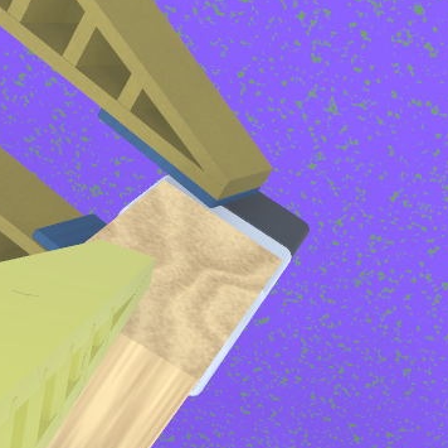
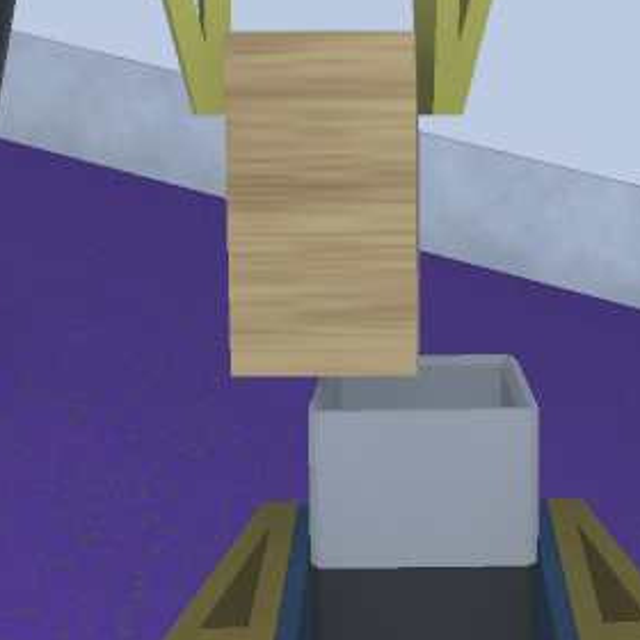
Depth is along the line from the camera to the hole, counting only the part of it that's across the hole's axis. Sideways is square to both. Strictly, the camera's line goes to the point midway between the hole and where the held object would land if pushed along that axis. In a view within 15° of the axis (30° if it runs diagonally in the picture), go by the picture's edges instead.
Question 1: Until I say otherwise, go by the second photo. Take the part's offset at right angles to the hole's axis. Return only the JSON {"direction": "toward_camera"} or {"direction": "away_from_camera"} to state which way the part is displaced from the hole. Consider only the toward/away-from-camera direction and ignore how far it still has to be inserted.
{"direction": "away_from_camera"}
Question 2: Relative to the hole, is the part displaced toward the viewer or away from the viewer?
Away from the viewer
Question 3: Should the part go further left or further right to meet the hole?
right
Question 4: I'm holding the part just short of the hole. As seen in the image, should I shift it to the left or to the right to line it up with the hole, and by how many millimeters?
To the right, 11.7 mm
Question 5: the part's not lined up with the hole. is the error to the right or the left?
to the left
